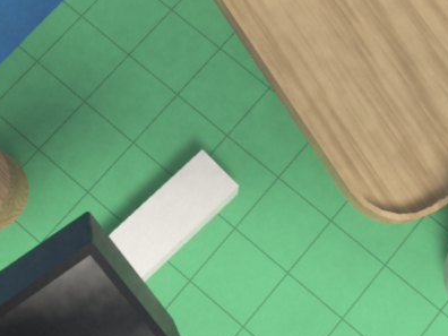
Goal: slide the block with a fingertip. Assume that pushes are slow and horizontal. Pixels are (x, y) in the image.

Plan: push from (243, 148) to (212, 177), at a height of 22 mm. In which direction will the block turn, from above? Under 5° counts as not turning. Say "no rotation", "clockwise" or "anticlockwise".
no rotation
